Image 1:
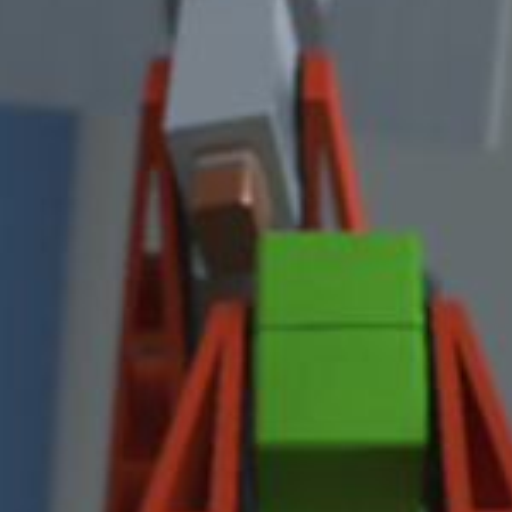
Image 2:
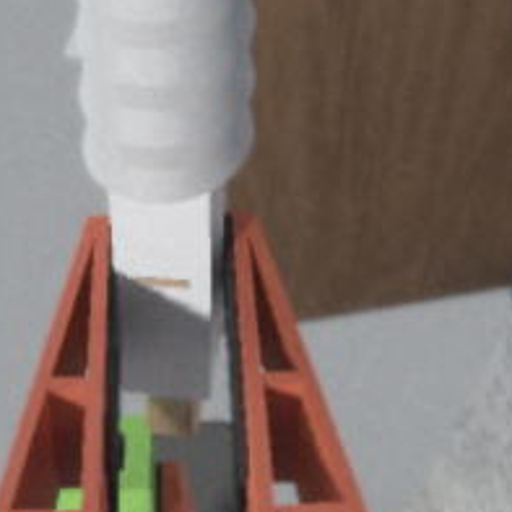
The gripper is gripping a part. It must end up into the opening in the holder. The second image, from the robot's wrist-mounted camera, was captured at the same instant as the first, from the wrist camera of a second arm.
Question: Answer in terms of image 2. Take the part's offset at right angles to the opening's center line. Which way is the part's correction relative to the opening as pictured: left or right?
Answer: Left
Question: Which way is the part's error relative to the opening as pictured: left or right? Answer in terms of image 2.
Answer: Right
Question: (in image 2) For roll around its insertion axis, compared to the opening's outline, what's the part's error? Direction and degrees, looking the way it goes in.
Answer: Clockwise 9°
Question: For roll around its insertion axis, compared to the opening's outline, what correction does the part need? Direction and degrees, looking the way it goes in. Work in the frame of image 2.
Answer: Counterclockwise 9°
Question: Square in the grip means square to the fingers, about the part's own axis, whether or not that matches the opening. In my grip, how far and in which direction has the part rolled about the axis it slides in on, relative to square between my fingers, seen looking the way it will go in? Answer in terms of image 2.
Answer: 9° clockwise
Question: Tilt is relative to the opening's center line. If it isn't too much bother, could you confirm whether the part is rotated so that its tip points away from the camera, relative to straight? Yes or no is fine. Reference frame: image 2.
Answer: Yes
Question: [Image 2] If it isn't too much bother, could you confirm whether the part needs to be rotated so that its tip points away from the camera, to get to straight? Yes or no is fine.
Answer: No
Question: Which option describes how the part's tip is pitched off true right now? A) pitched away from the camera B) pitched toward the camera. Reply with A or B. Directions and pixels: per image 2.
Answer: A
